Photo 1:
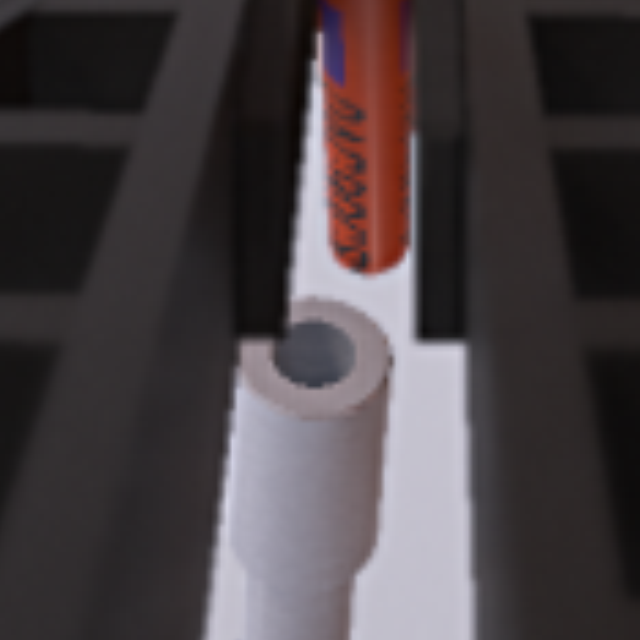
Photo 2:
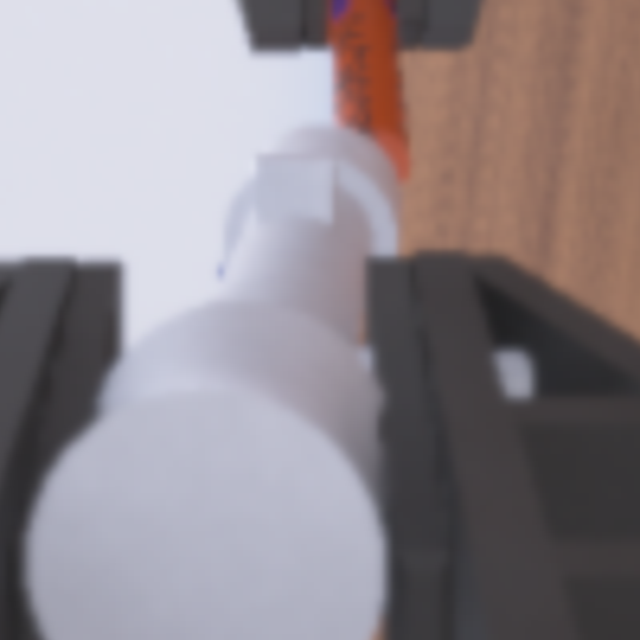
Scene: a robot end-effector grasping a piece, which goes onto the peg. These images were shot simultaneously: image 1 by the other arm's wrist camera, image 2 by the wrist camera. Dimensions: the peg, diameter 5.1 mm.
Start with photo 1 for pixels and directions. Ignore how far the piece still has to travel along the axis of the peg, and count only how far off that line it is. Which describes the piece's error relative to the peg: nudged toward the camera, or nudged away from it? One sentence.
It's nudged toward the camera.

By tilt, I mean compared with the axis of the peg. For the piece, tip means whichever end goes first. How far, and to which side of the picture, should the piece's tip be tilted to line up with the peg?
4.5° to the left

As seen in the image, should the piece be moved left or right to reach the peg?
Right

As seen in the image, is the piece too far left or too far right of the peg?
Too far left

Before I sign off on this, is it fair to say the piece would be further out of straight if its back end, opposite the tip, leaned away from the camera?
No
